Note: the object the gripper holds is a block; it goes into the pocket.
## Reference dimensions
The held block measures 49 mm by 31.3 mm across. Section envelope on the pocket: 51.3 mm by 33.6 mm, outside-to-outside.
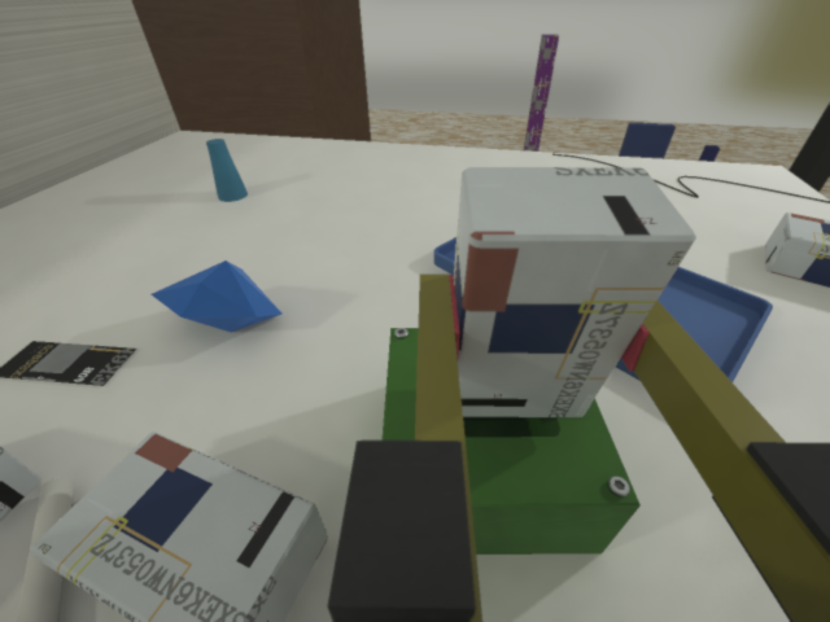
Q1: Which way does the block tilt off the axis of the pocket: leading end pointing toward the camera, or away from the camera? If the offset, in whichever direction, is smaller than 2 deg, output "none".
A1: Away
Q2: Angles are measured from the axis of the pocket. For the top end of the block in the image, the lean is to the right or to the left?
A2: right
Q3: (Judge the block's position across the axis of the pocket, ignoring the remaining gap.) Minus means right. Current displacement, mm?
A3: -7.5 mm
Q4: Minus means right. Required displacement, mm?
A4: 7.5 mm
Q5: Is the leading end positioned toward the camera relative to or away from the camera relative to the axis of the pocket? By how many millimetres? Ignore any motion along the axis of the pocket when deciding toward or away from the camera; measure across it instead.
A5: 3.4 mm away
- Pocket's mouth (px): (488, 399)
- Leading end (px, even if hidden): (511, 380)
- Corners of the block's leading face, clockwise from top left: (449, 349), (563, 350), (582, 416), (452, 415)
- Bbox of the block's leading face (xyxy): [449, 349, 582, 416]
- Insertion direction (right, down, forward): [0.01, 0.77, 0.64]
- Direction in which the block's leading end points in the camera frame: [0.00, 0.69, 0.73]
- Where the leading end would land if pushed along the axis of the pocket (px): (507, 397)
